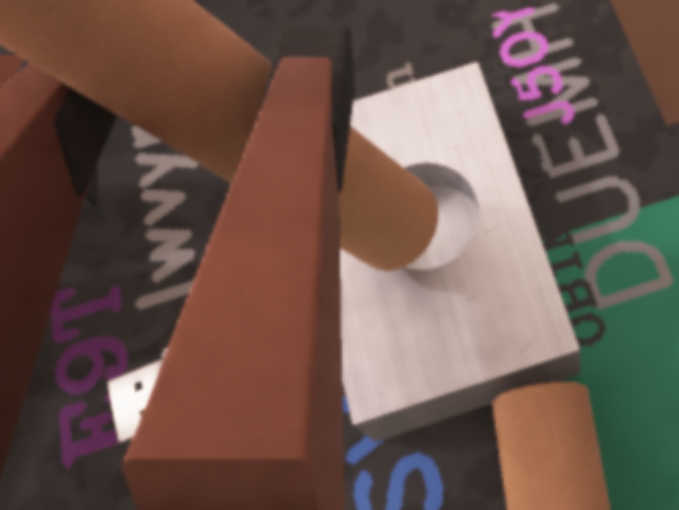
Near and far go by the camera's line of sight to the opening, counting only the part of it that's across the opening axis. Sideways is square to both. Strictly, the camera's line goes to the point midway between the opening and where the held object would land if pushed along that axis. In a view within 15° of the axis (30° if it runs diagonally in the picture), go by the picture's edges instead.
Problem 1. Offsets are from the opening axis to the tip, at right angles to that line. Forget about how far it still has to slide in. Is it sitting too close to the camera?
Yes
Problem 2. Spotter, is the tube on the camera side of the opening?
Yes
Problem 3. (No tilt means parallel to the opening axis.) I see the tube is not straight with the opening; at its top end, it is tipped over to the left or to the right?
It is tipped to the left.
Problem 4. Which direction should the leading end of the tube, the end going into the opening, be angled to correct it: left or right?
left
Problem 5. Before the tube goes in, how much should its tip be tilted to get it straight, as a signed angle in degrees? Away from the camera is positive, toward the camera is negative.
+10°
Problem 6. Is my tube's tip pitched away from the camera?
No.
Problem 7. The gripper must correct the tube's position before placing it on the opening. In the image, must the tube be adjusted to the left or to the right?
To the right
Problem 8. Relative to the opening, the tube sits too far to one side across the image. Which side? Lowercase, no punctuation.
left
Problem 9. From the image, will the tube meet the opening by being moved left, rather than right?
No
